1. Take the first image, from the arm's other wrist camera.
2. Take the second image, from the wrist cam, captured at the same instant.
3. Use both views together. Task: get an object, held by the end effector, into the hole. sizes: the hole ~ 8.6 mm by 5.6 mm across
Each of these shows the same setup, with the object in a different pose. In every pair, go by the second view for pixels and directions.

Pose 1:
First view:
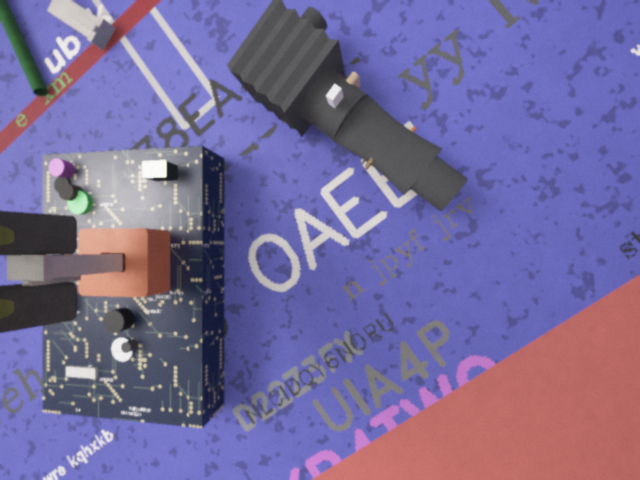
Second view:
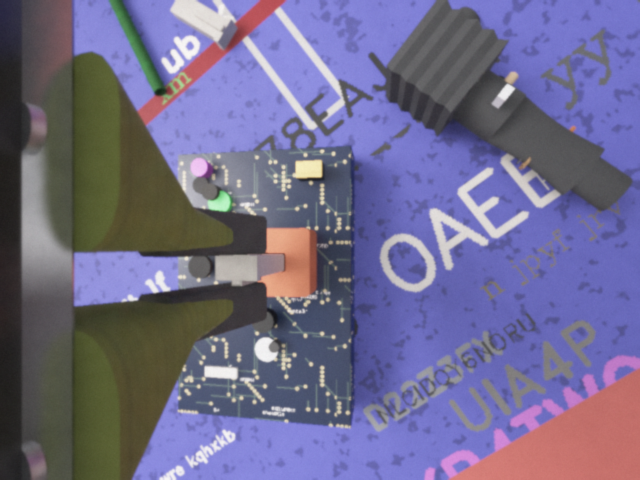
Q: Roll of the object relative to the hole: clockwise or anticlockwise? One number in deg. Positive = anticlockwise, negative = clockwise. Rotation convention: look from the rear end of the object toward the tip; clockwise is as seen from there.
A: 0
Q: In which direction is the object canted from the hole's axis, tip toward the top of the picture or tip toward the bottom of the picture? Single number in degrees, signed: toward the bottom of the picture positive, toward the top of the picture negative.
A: 0
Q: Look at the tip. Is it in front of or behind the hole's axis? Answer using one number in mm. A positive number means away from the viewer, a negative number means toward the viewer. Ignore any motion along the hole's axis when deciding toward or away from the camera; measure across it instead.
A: 0.0
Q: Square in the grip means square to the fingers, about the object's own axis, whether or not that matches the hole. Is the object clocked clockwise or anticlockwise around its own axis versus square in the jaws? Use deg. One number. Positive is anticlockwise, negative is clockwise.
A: 0

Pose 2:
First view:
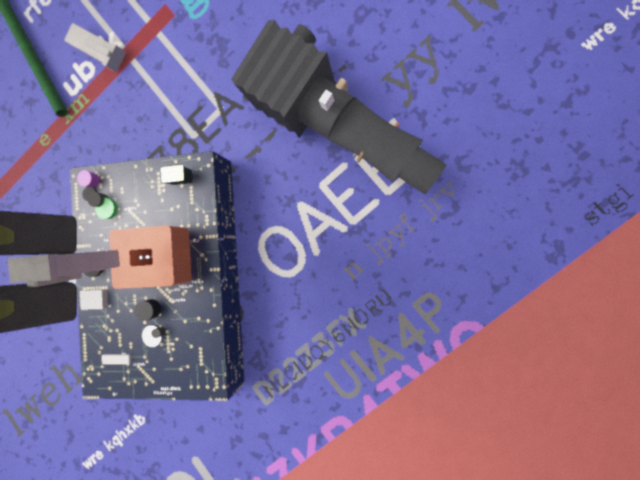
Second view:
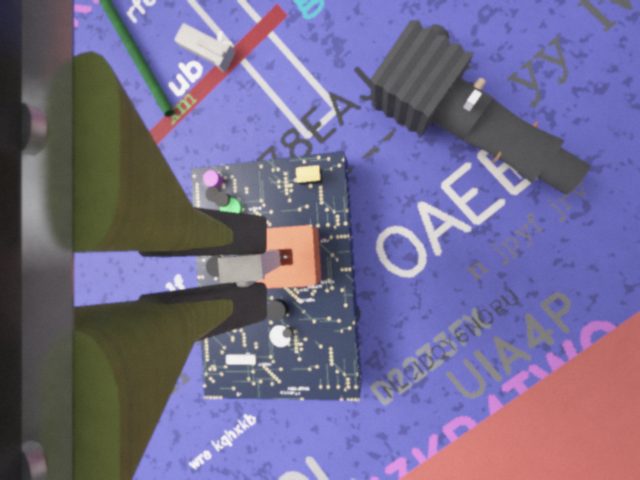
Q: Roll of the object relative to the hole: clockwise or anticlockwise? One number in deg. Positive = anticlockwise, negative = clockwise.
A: +1
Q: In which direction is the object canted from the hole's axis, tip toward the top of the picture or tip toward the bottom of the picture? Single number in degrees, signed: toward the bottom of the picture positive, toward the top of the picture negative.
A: -4
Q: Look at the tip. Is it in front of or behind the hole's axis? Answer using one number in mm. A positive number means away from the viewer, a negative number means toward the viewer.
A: 0.0
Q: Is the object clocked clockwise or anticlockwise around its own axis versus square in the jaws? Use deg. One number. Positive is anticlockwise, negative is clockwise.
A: +4

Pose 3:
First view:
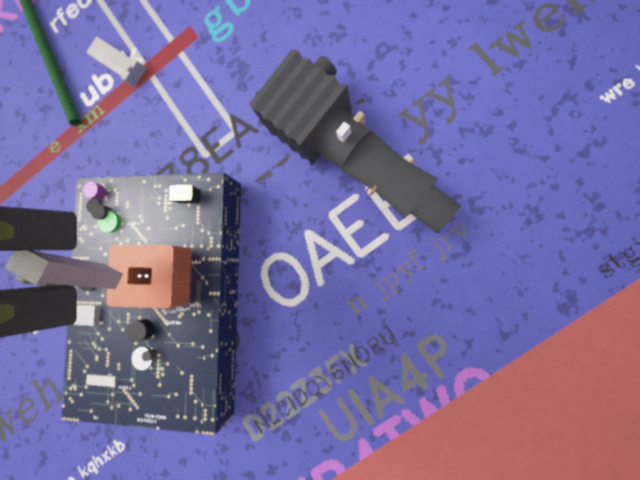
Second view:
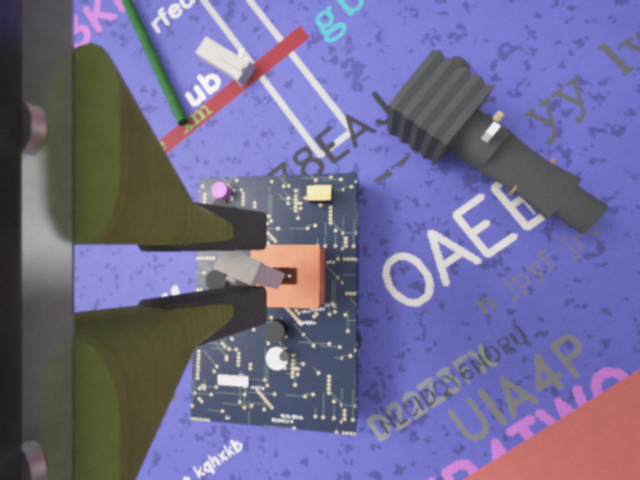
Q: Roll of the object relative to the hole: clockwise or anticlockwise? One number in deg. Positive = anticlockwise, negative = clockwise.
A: -22
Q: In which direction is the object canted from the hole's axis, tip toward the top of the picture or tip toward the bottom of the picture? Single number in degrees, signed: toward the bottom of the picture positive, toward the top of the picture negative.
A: +7
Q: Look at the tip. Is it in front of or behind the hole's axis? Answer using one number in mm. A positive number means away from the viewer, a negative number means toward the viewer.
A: +1.4
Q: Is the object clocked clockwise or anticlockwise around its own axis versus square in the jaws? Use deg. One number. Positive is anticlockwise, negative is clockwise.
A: -22

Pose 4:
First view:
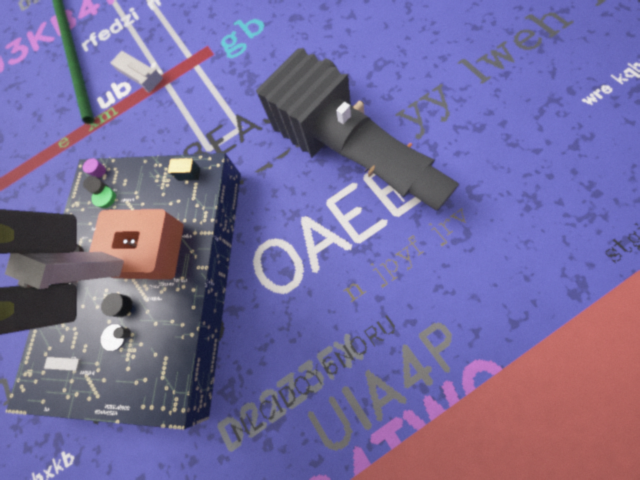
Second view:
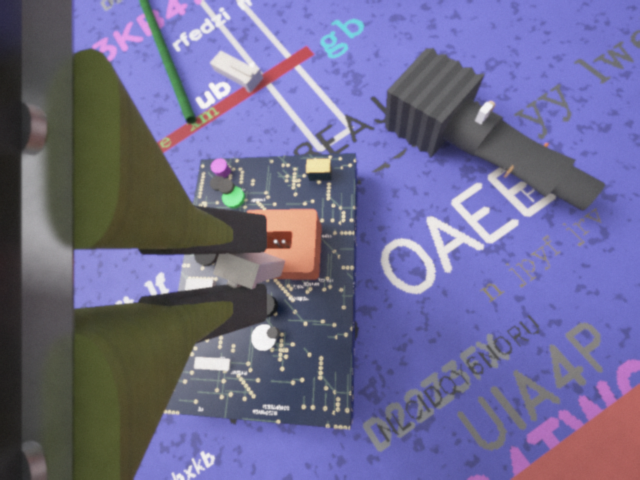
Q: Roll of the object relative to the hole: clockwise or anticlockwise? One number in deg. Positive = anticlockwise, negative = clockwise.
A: -19
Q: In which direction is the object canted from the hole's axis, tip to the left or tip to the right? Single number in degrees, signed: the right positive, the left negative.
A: +2
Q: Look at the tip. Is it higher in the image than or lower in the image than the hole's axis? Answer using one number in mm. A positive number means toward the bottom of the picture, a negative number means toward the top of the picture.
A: +7.9
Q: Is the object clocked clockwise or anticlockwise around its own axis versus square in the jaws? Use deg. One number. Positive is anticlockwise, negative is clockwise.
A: -19

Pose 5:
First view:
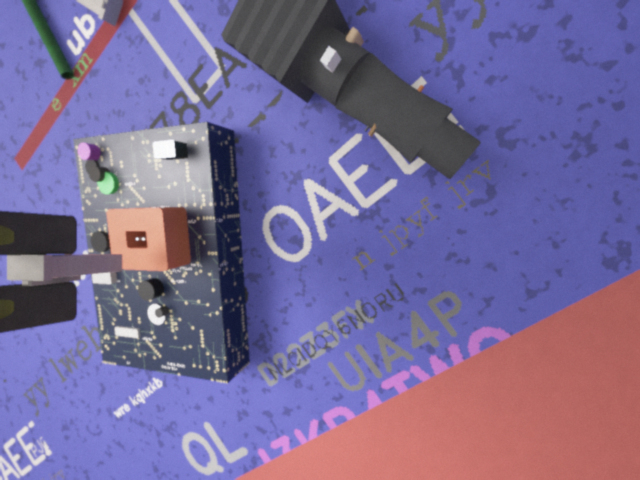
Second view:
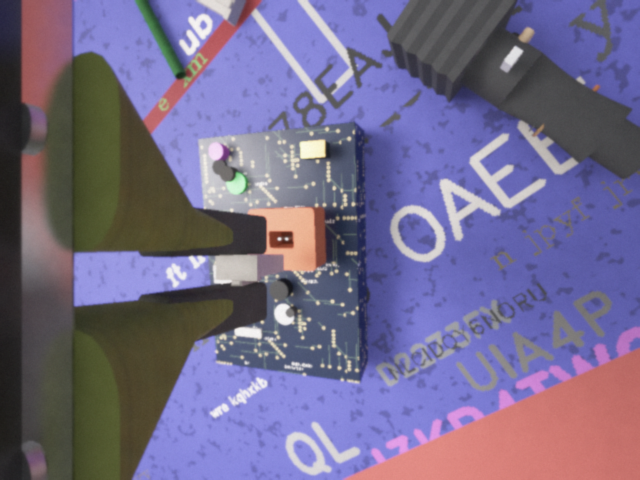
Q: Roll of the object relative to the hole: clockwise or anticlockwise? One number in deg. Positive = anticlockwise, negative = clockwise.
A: 0
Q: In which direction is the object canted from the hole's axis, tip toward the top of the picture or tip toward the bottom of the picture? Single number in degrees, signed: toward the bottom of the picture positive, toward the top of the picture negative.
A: +5
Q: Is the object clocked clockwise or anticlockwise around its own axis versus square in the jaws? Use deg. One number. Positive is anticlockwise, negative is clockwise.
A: 0
